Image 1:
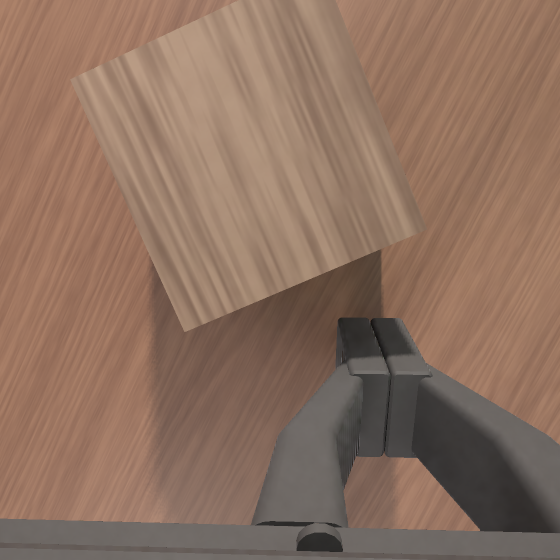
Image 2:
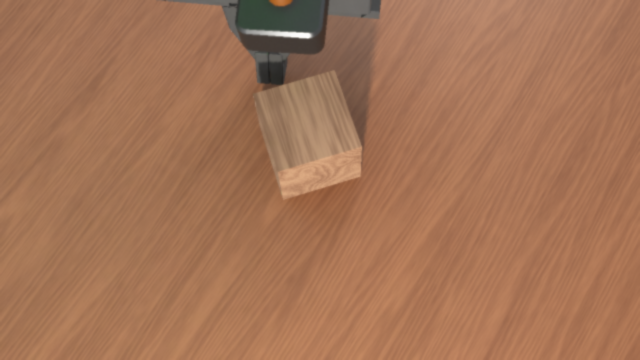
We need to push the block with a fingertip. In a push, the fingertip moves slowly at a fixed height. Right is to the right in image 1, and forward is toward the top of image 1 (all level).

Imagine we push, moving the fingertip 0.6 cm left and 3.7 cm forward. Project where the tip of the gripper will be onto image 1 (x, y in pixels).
(346, 213)

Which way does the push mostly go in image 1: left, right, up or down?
up

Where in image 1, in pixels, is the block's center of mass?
(258, 171)

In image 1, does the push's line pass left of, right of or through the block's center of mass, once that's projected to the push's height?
Right of it

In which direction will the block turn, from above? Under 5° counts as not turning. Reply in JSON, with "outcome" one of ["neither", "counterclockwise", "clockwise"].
{"outcome": "counterclockwise"}

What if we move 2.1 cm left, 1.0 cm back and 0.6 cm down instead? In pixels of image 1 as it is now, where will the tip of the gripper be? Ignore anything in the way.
(289, 383)

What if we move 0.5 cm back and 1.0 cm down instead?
(361, 360)

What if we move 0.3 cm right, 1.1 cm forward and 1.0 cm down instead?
(375, 308)
